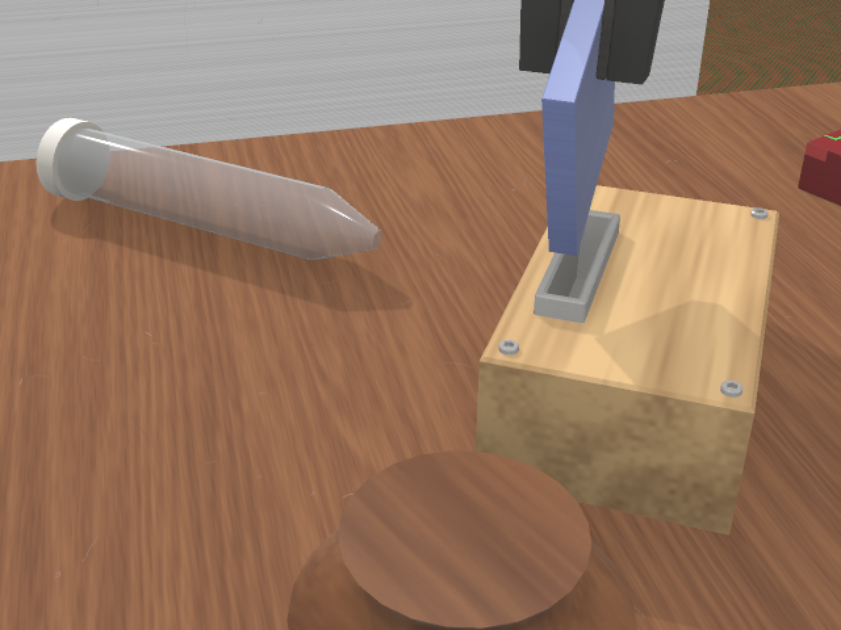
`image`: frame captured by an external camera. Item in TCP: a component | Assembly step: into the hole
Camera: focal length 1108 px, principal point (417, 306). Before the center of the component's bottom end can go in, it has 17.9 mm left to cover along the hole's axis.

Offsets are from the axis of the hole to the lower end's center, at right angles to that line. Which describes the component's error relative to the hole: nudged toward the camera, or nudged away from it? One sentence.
It's nudged away from the camera.

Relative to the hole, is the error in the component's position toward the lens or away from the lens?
Away from the lens

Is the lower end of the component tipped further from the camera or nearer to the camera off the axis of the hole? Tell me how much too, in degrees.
further, 25°

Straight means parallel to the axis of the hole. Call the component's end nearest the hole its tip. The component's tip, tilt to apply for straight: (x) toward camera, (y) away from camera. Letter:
x

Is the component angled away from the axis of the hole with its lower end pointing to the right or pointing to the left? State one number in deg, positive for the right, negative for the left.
4

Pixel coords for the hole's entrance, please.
(580, 251)

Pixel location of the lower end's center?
(582, 185)

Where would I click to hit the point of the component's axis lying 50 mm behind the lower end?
(581, 33)

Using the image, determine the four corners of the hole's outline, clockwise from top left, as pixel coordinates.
(582, 212), (611, 216), (578, 297), (546, 291)

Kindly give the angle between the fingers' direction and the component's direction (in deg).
33°

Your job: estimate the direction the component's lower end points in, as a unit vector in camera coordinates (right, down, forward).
[0.13, 0.56, 0.82]

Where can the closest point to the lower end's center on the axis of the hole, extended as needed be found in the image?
(586, 188)

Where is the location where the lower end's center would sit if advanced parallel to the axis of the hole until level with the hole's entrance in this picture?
(576, 248)

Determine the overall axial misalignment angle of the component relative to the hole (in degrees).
25°
